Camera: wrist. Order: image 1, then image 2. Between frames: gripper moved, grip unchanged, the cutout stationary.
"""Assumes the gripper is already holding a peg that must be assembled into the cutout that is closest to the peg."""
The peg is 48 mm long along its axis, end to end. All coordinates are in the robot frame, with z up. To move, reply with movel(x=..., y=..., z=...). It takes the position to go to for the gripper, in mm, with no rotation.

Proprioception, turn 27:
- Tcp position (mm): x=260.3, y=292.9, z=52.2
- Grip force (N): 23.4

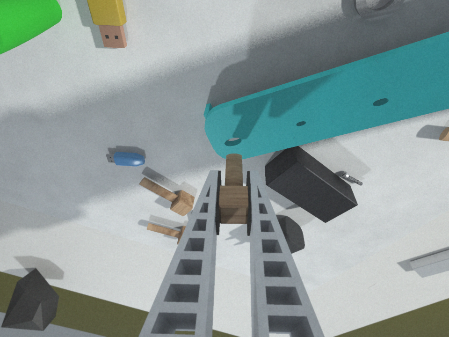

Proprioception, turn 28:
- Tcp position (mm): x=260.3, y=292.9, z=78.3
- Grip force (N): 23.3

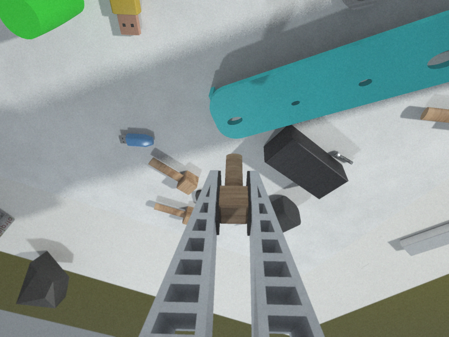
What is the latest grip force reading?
23.3 N
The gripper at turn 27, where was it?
x=260.3, y=292.9, z=52.2
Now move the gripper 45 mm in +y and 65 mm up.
movel(x=260.3, y=337.9, z=143.3)
